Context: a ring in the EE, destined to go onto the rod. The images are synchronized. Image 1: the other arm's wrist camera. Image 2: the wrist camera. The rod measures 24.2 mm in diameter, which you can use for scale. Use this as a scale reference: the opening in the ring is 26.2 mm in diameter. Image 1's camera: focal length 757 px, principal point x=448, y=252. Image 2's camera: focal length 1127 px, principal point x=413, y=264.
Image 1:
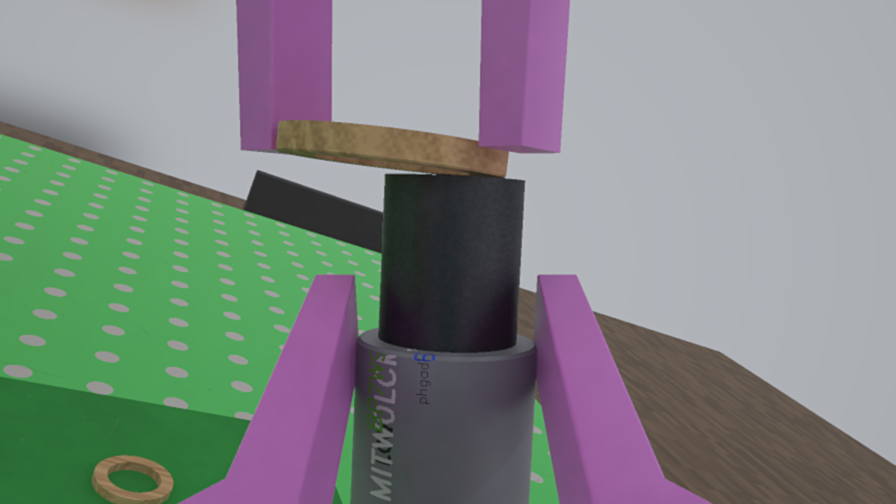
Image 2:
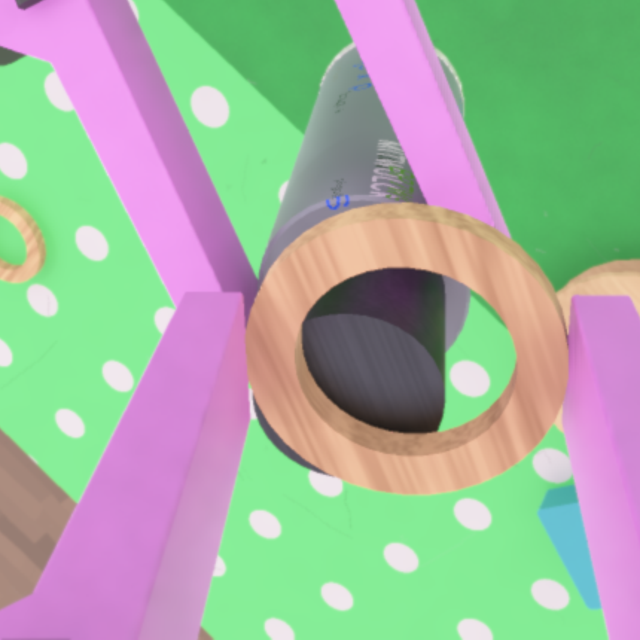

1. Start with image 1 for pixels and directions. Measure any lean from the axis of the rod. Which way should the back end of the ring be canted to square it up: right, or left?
It should be canted left.

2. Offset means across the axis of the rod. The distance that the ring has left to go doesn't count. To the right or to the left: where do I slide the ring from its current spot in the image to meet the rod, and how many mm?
To the right, 11 mm

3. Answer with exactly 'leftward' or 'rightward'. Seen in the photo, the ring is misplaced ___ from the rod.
leftward

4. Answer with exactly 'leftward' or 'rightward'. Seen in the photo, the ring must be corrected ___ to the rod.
rightward

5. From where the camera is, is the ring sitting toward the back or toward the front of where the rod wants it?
front

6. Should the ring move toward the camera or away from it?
away
